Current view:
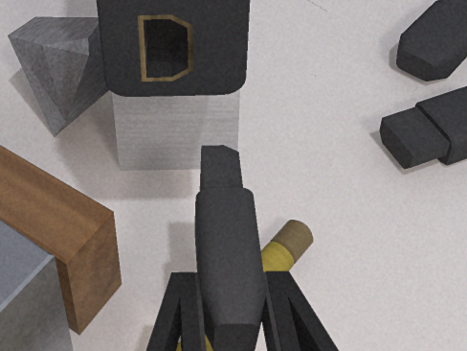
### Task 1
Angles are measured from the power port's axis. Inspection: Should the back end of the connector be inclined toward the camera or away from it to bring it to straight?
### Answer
The back end should be inclined 2° toward the camera.
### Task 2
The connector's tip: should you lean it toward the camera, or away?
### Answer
away
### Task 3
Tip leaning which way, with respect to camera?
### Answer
Toward the camera.
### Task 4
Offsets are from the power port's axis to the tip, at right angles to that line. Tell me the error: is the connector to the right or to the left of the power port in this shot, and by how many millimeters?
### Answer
To the right, 9.2 millimeters
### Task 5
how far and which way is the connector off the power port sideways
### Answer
9.2 mm right
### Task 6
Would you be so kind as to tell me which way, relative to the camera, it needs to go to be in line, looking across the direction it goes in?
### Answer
Toward the camera
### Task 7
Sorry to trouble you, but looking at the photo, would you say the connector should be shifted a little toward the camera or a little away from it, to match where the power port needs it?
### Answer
toward
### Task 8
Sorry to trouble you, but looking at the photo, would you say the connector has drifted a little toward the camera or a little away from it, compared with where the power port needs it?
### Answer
away
